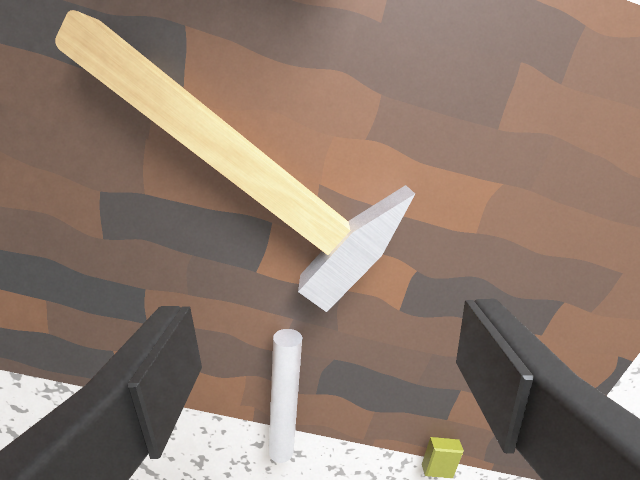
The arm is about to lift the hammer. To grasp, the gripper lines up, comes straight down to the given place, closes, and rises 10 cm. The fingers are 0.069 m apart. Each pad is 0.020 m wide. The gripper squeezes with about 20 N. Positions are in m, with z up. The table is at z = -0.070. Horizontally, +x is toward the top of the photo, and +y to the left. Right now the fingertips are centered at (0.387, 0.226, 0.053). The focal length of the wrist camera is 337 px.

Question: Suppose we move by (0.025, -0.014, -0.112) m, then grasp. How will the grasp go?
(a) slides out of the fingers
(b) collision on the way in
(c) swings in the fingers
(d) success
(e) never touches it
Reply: b

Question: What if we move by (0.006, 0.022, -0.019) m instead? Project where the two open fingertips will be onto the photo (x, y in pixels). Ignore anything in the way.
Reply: (144, 283) and (367, 277)

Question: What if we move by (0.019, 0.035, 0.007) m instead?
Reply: (19, 286) and (328, 279)
